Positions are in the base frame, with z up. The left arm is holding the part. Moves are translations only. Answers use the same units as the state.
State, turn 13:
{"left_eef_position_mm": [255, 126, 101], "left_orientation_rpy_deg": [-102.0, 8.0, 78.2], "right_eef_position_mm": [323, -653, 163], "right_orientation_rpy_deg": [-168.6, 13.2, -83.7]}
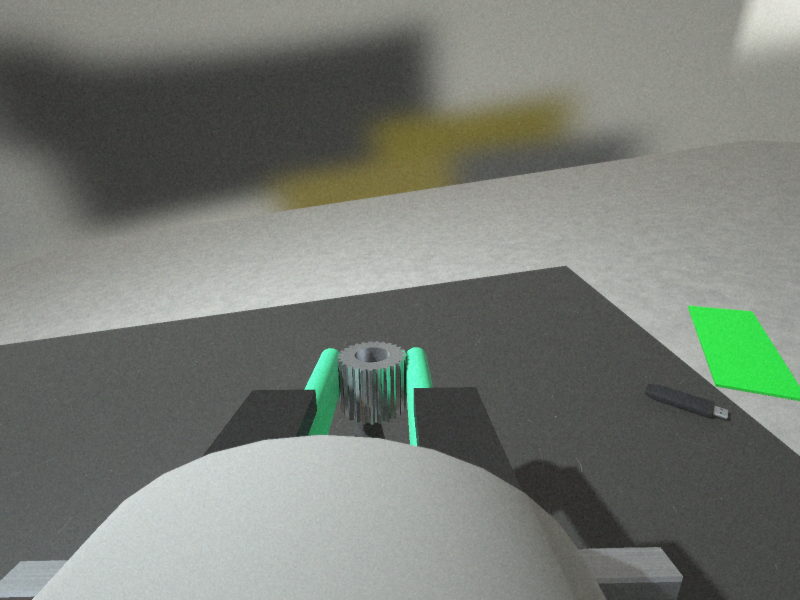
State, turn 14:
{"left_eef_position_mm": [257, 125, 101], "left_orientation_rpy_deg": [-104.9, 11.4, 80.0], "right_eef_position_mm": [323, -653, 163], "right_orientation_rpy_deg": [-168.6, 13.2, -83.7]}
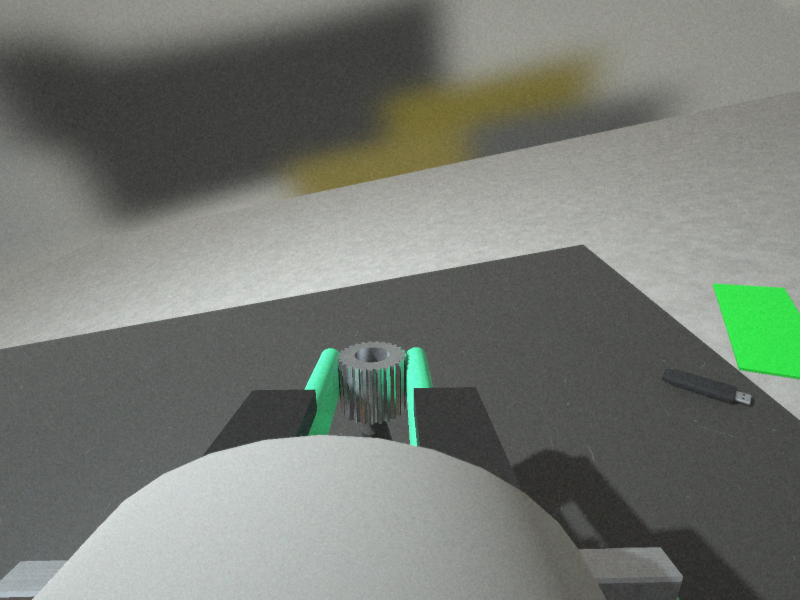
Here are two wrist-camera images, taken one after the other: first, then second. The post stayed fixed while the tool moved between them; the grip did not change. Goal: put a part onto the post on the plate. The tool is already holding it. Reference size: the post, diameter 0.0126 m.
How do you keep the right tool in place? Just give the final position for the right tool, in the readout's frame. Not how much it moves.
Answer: [323, -653, 163]
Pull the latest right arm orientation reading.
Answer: [-168.6, 13.2, -83.7]
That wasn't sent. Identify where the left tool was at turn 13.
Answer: [255, 126, 101]
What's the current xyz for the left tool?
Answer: [257, 125, 101]
